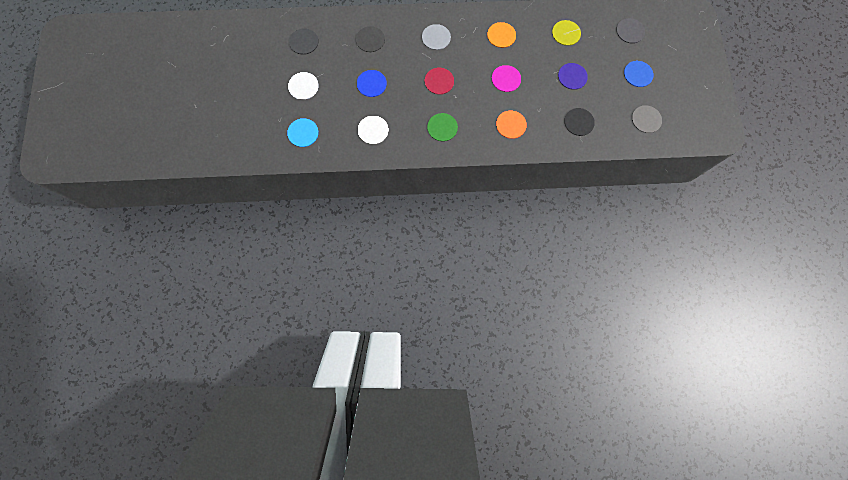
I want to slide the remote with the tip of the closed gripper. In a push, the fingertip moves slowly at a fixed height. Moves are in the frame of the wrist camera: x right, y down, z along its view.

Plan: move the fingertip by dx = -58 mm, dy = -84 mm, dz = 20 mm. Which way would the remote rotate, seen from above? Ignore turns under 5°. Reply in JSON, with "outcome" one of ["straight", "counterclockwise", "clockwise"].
{"outcome": "clockwise"}
